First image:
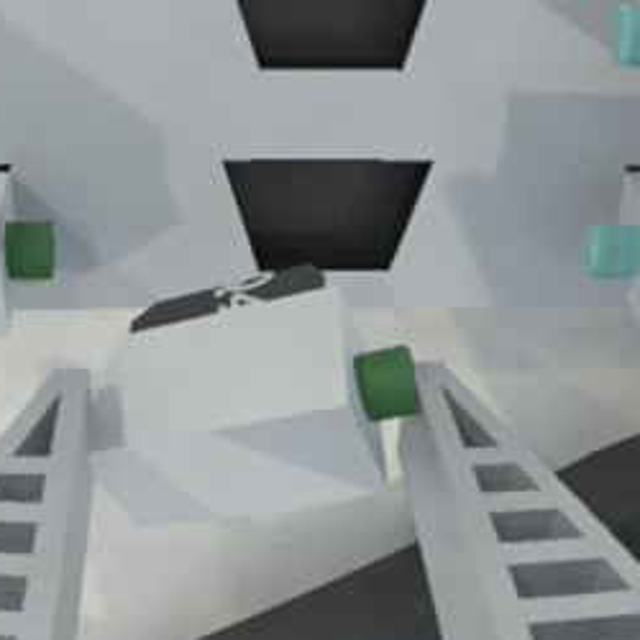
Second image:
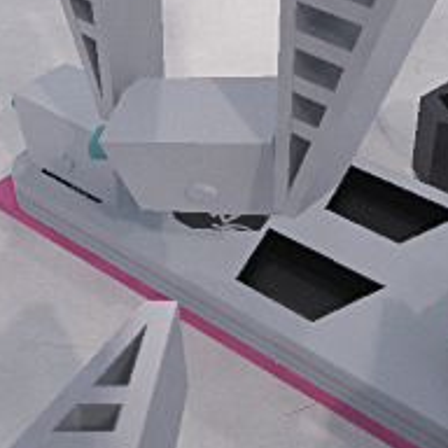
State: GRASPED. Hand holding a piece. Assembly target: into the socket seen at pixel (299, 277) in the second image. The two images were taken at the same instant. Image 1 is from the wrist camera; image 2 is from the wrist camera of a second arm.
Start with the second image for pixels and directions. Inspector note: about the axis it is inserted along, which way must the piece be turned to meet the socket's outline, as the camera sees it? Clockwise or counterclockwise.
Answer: clockwise
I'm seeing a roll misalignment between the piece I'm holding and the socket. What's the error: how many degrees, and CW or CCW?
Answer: 22° CCW
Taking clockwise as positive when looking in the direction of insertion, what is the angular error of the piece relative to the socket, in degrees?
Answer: -22°
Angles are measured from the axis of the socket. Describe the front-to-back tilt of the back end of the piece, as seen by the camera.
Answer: Leaning toward the camera
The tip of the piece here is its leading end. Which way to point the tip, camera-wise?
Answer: Toward the camera.
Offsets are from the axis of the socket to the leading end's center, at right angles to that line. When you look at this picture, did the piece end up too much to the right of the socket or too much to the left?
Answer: left
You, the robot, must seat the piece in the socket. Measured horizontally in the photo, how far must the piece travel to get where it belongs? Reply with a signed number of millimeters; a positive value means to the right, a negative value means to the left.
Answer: +16 mm
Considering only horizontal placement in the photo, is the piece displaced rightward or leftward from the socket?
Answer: It's displaced leftward.
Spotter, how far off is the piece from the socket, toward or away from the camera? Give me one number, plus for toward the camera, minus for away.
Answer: -3 mm
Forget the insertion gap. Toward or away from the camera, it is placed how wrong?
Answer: Too far away from the camera
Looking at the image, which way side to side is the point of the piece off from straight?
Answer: Right
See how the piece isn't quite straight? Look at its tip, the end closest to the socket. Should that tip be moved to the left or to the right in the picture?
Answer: Left
